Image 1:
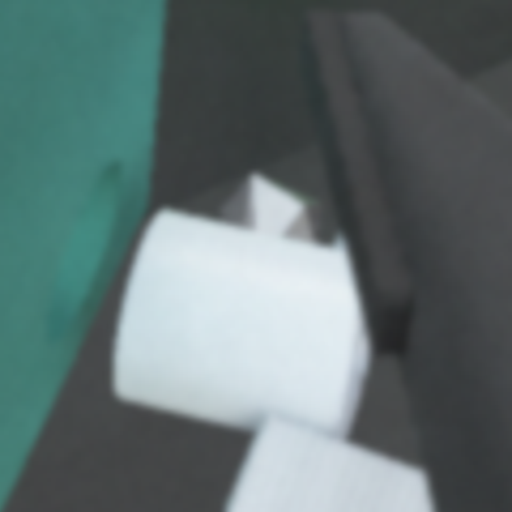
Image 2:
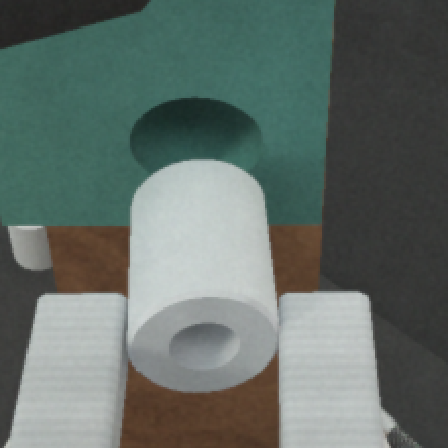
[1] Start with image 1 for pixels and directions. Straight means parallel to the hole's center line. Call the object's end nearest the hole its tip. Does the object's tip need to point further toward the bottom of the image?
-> No
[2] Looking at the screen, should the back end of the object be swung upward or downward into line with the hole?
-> downward
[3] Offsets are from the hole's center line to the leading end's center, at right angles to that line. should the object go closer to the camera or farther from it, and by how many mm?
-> closer to the camera, 4.6 mm
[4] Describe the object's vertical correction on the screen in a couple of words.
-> Move it up
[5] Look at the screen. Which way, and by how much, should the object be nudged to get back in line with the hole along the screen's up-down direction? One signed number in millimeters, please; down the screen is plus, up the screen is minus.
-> -2.3 mm
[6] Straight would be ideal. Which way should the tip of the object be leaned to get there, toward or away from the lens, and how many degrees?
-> Toward the lens, 2.3°
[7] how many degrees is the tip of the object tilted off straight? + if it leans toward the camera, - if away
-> -2.3°
